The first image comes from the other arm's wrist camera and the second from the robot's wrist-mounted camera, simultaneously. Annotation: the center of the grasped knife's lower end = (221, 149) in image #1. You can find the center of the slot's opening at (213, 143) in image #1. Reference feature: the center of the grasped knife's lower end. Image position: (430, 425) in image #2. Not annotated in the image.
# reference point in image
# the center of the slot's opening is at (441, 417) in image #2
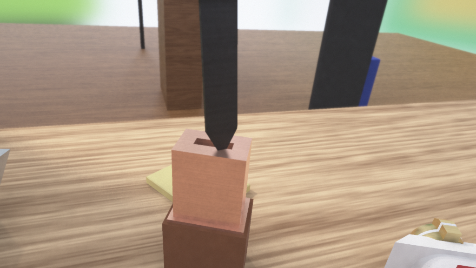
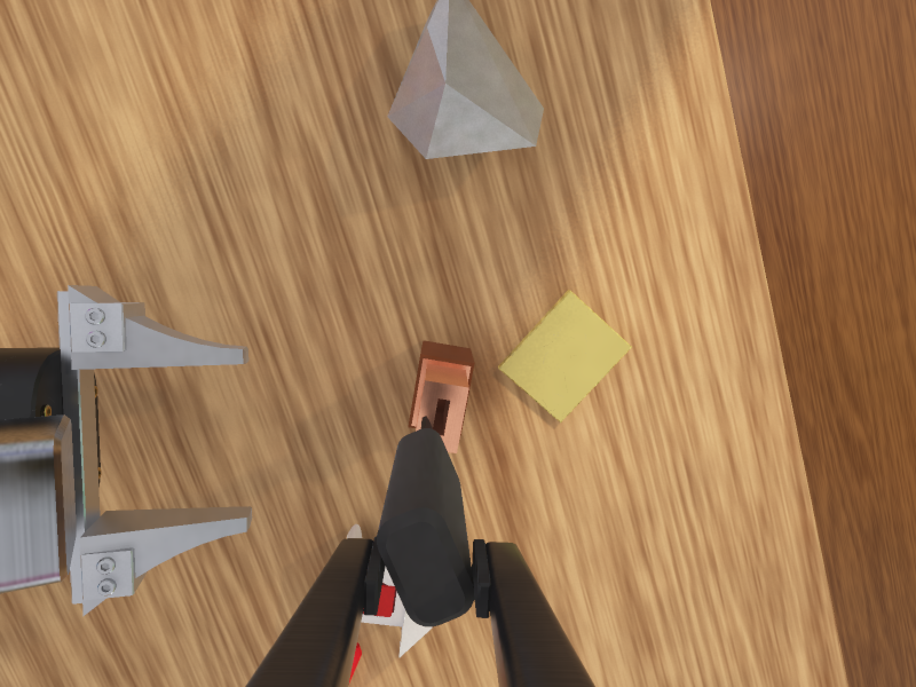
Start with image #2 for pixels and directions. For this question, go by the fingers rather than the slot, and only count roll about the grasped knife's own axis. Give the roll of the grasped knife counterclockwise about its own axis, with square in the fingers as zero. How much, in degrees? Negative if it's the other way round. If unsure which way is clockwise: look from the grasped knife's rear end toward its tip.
+25
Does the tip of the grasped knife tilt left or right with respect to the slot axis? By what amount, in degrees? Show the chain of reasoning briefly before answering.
Tip at (430, 425)
50 mm back along its center line: (429, 464)
If it were straight, that would be at (427, 475)
The difference has a component of 1.5 px right
At about 3.23 px/mm, that's 1.5 / 3.23 = 0.5 mm
Its rear end leans asin(0.5 / 50) = 1° that way, so its tip points left
So: Left, 1°
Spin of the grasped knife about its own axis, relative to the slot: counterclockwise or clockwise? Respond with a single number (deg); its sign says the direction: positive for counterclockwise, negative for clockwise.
+32
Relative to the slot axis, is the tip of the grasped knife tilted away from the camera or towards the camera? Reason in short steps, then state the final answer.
Tip at (430, 425)
50 mm back along its center line: (429, 464)
If it were straight, that would be at (427, 475)
The difference has a component of 11.1 px towards the camera
At about 3.06 px/mm, that's 11.1 / 3.06 = 3.6 mm
Its rear end leans asin(3.6 / 50) = 4° that way, so its tip points away from the camera
So: Away
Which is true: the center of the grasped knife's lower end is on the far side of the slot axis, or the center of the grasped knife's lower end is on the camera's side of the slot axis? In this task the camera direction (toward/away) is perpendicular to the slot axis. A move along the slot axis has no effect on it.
Far side
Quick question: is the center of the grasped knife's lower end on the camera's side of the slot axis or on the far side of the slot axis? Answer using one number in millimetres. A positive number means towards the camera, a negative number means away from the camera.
-3.3
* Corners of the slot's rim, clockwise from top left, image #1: (196, 137), (234, 143), (231, 149), (193, 143)
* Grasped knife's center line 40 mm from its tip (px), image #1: (219, 37)
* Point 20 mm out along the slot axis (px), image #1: (216, 94)
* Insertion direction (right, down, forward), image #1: [-0.08, 0.88, 0.47]
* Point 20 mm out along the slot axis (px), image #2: (441, 433)
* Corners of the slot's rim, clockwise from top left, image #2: (438, 398), (450, 400), (443, 436), (431, 434)
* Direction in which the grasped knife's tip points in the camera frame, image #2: [-0.04, -0.10, 0.99]
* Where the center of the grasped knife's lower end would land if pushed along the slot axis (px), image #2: (430, 425)
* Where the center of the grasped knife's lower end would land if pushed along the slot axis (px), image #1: (221, 149)
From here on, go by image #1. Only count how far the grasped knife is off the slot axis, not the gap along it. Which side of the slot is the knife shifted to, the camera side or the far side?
The camera side, 4.3 mm.
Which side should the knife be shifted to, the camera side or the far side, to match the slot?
The far side, 4.3 mm.
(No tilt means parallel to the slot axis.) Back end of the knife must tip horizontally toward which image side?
Right
